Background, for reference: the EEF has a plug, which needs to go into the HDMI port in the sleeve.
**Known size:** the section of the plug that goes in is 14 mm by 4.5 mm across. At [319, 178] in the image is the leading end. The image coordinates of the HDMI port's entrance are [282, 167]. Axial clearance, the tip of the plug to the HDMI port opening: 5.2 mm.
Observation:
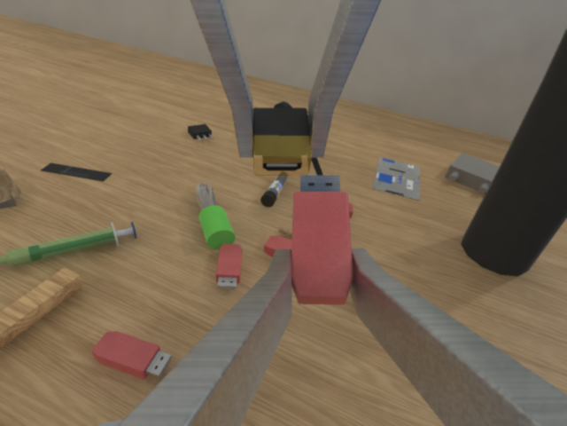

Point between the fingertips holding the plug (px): [320, 269]
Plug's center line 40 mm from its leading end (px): [321, 283]
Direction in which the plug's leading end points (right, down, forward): [0.04, -0.86, 0.51]
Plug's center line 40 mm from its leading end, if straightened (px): [331, 285]
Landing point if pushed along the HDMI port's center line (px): [318, 166]
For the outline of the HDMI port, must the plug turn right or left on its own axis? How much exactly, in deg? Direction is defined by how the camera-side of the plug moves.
Right, 6 deg
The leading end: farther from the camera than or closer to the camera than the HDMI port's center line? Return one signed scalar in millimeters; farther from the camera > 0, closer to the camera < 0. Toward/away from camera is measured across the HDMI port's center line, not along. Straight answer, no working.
2
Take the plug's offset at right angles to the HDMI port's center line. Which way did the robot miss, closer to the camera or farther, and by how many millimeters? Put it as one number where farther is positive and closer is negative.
+2 mm
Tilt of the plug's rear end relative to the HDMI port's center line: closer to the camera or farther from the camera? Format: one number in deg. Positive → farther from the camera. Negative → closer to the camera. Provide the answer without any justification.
-3
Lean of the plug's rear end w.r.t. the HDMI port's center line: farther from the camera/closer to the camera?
Closer
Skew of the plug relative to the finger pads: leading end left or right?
Right
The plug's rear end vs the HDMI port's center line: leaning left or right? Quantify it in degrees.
Left, 5 deg
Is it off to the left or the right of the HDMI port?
right
